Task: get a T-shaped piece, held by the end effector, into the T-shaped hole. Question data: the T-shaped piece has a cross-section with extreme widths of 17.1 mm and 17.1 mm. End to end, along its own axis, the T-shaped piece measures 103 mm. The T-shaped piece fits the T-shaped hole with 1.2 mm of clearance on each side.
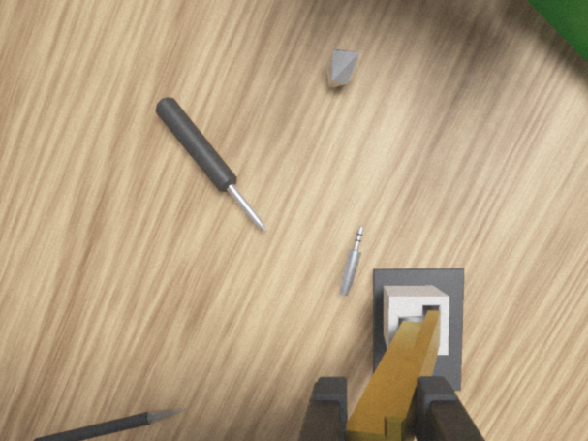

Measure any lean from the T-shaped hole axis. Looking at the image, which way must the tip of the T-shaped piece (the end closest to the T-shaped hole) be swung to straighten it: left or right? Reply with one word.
left
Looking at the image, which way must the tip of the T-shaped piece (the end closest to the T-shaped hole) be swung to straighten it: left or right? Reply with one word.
left
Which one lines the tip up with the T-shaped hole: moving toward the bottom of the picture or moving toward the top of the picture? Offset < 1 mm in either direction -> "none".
none
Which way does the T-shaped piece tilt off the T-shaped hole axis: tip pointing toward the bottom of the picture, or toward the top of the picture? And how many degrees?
up, 7.6 deg
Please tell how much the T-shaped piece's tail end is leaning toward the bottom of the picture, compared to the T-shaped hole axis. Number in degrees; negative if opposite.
7.6
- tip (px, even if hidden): [421, 327]
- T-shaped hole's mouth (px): [418, 326]
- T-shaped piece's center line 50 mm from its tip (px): [404, 368]
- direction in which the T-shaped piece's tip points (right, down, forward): [0.27, -0.29, 0.92]
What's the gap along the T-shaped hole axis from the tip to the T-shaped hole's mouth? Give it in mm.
Hard to tell when looking along the axis: probably 0 to 20 mm. A look from the side would settle it.
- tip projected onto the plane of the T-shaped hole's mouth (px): [419, 325]
